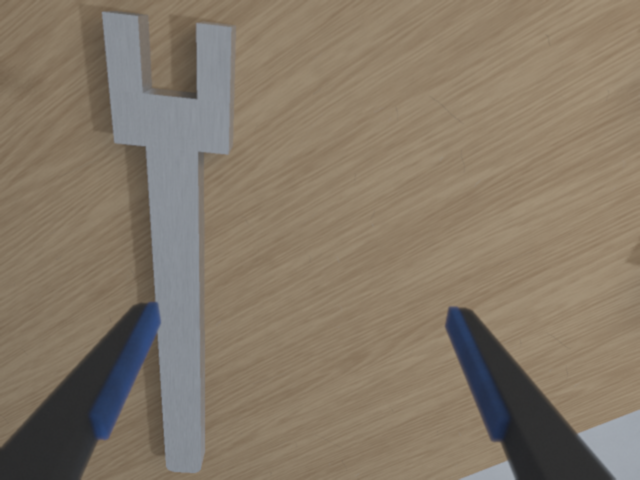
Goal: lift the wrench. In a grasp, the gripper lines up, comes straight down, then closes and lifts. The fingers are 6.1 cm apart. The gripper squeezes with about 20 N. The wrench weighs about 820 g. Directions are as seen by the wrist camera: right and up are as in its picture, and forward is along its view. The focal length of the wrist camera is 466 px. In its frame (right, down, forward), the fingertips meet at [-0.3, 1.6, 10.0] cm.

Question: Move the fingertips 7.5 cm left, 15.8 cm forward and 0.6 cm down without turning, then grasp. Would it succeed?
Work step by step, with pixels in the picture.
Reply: Open fingertips: [122, 277] and [233, 279]
Their height above the table: 0.5 cm
Way in: clear.
The fingers overlap it by 0.9 cm from their tips.
Width at the pads: 2.3 cm
Once gripped, the pads press on it about 5° from head-on.
Weight: about 820 g
Center of mass: [180, 276], 0.3 cm horizontally from the middle of where it's gripped
The pads can hold that.
Answer: Yes.
